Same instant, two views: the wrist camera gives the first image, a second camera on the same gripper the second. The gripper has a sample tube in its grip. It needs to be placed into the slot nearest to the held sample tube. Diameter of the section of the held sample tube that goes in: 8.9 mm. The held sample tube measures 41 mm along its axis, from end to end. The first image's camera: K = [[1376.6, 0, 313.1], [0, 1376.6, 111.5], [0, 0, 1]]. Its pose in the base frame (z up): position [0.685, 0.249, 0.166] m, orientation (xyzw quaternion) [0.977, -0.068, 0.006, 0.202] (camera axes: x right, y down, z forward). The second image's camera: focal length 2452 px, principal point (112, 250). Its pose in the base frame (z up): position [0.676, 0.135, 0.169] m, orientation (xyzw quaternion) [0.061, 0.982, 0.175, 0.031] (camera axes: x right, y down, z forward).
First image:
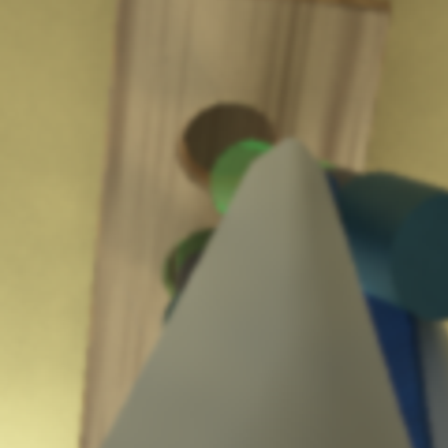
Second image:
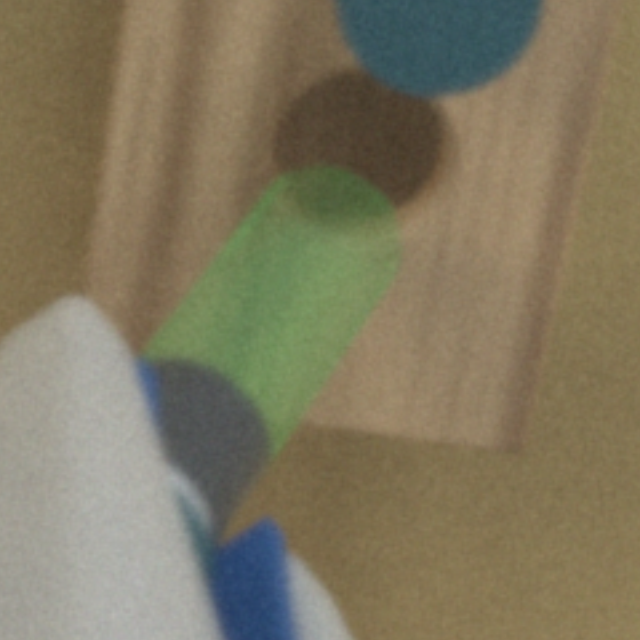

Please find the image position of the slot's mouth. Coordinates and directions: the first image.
(229, 148)
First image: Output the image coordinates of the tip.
(245, 180)
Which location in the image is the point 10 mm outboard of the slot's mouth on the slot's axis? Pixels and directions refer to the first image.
(227, 187)
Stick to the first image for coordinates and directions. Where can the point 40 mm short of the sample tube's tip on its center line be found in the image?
(439, 254)
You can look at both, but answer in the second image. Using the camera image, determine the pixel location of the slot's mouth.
(359, 158)
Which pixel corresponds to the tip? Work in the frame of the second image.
(336, 225)
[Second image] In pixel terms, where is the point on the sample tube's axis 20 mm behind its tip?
(194, 425)
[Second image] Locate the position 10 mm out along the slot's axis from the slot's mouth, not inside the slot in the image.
(369, 211)
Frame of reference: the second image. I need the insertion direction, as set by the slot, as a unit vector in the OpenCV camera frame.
[0.04, -0.35, 0.94]
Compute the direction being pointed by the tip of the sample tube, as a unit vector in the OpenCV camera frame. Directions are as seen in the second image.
[0.44, -0.54, 0.72]
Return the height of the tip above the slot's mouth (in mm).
10.1 mm
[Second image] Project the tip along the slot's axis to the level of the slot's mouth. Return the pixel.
(328, 170)
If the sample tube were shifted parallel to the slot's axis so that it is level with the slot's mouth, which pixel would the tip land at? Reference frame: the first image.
(245, 141)
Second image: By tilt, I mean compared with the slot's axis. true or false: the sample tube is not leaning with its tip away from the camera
true
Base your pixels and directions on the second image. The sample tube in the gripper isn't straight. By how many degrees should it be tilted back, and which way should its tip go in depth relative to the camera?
11°, tip away from the camera
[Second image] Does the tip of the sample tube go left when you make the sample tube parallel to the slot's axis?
yes
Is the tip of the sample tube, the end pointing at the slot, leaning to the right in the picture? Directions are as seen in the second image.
Yes
